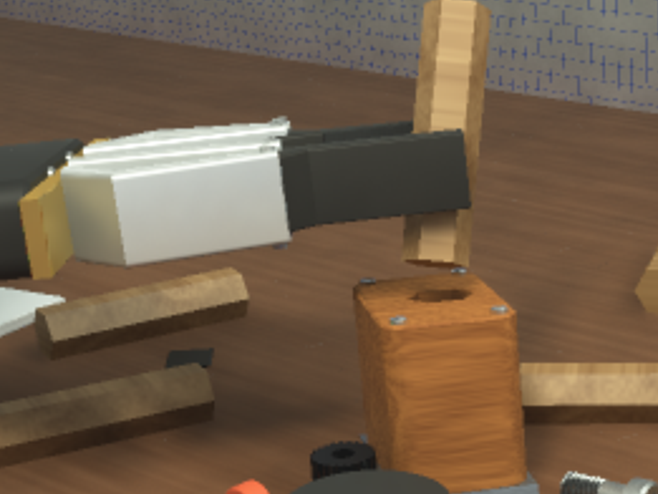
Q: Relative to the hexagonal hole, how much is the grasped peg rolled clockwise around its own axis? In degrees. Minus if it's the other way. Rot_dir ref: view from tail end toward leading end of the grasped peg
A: 9

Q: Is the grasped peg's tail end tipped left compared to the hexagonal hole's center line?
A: no

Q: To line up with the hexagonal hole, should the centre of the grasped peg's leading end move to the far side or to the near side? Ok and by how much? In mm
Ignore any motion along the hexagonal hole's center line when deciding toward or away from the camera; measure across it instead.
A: Unclear from this view: probably between 11.0 mm to the near side and 6.0 mm to the far side. I'd look again from closer, or from another side.

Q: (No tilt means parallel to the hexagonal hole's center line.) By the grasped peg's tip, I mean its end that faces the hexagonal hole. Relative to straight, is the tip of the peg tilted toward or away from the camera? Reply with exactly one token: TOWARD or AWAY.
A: TOWARD
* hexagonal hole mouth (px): [440, 295]
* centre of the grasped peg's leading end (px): [434, 264]
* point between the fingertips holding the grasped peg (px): [464, 160]
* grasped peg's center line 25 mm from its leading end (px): [442, 184]
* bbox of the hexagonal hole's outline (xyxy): [408, 288, 473, 302]
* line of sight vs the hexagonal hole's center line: 78°
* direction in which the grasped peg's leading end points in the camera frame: [-0.09, 1.00, -0.01]
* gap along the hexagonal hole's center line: 10.0 mm
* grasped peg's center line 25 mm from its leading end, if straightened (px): [428, 183]
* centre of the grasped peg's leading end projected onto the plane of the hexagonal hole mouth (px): [437, 295]
